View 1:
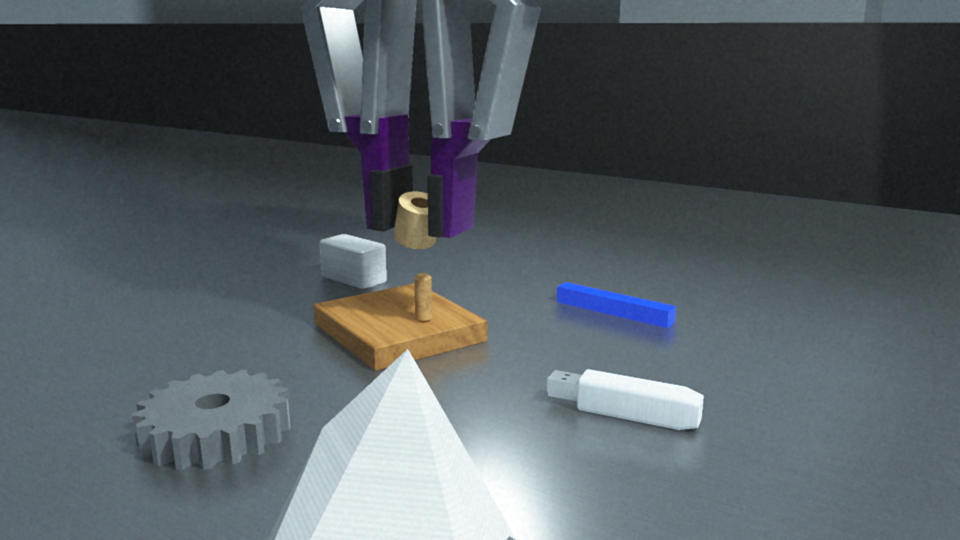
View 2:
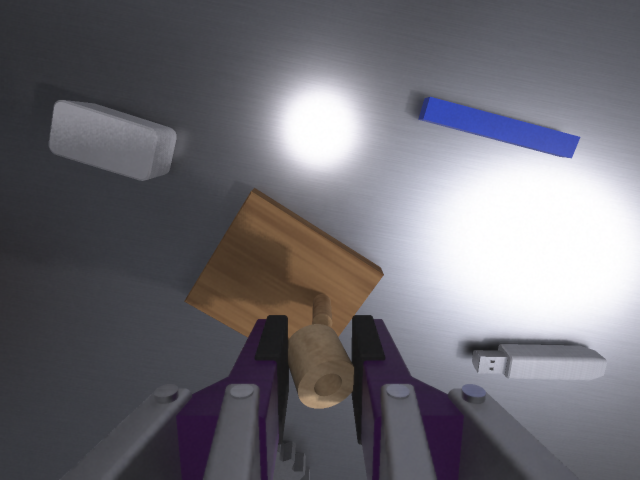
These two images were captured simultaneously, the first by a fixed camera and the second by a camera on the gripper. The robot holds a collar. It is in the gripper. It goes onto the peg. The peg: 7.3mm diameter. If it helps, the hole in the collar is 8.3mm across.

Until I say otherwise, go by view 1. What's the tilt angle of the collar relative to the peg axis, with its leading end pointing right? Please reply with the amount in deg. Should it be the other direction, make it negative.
-10
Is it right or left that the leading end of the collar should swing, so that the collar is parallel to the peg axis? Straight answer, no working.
Right
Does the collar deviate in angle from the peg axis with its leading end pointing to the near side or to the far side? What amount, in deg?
17° to the far side
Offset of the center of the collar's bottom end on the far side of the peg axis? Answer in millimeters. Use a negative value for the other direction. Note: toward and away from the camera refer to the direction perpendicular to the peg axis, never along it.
2
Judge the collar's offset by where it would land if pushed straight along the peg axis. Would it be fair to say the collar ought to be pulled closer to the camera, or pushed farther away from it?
pulled
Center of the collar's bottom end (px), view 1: (414, 237)
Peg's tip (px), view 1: (422, 274)
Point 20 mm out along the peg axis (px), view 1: (421, 228)
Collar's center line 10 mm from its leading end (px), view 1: (418, 217)
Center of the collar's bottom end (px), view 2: (311, 346)
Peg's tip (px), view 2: (322, 324)
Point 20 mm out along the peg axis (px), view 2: (322, 355)
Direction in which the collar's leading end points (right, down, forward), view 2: [-0.29, -0.42, 0.86]
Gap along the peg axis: 16 mm
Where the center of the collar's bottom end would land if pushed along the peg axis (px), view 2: (312, 323)
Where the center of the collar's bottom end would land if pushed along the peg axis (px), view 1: (415, 273)
